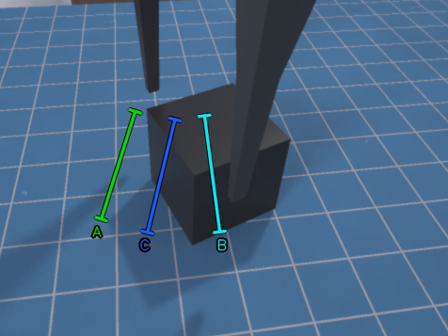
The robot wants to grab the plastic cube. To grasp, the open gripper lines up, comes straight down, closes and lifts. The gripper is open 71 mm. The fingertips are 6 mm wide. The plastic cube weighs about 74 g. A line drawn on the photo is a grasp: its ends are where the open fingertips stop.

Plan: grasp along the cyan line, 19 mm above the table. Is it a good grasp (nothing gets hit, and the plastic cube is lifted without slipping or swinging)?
Yes
